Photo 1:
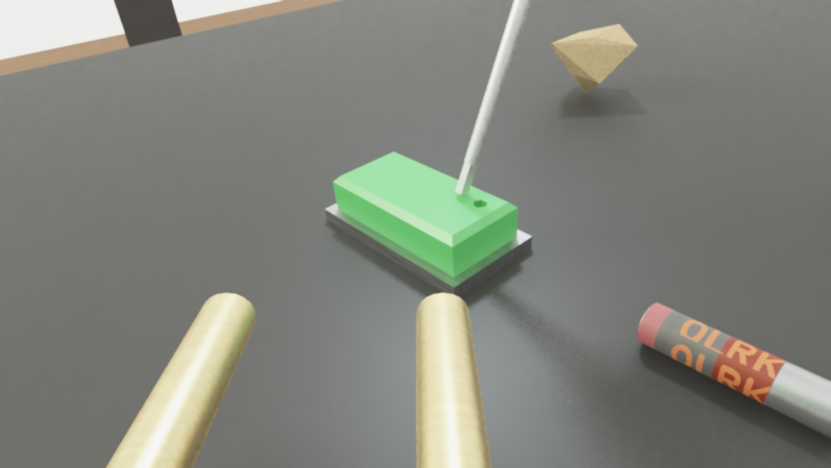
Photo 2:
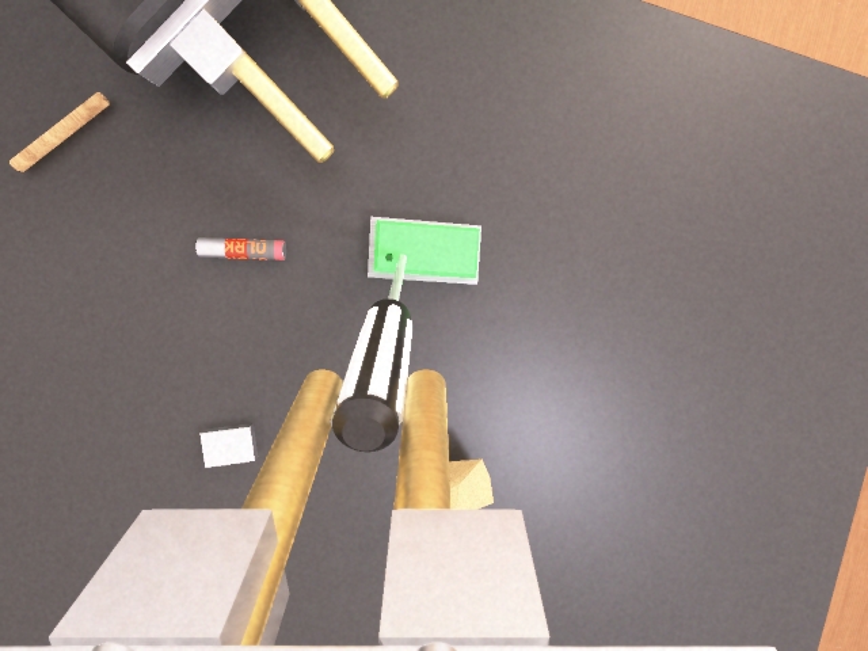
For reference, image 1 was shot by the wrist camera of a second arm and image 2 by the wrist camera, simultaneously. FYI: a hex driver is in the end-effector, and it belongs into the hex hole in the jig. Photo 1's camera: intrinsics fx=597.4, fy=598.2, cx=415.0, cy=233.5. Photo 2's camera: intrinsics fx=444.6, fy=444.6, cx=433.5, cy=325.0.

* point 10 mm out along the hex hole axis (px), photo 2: [389, 255]
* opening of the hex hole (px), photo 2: [389, 257]
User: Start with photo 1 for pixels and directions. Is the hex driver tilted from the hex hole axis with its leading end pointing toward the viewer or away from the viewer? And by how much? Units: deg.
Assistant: toward, 11 degrees
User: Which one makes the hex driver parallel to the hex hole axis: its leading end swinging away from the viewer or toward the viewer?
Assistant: away
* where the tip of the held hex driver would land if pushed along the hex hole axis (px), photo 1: [461, 195]
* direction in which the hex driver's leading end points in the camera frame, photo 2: [0.00, -0.42, 0.91]
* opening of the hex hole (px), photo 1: [480, 203]
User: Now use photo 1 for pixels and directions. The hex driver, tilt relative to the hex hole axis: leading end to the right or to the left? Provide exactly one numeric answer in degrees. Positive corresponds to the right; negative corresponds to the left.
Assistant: -19
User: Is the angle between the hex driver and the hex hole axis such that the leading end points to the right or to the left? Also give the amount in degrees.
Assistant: left, 19 degrees
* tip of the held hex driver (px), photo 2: [402, 257]
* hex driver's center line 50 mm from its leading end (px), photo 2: [395, 290]
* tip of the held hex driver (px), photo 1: [461, 193]
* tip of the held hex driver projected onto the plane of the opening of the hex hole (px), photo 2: [402, 257]
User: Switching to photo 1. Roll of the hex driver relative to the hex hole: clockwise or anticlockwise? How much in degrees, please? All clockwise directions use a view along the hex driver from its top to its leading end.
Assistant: Unclear from this view: probably between 11 degrees clockwise and 20 degrees anticlockwise. I'd look again from closer, or from another side.
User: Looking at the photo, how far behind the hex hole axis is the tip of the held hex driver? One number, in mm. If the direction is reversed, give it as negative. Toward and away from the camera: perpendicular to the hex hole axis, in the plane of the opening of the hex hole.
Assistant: 4.8
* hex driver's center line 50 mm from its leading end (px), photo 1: [514, 25]
